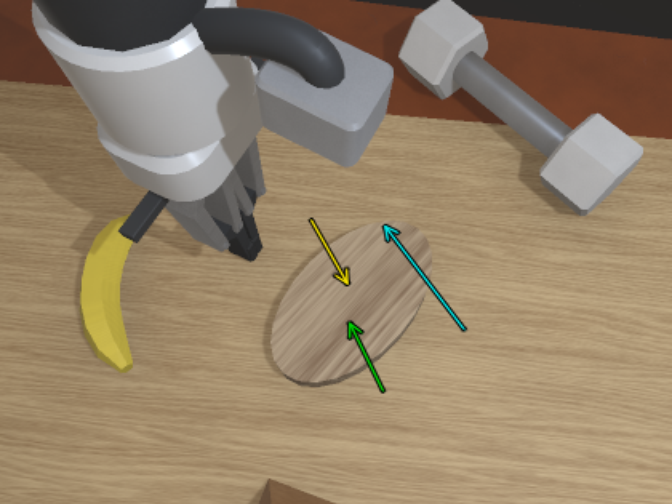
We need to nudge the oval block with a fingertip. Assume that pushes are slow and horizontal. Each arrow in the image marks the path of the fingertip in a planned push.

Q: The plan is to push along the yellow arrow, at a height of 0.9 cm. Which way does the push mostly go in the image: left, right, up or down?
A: down

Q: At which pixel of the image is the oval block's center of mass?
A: (354, 300)

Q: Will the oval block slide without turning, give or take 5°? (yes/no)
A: yes
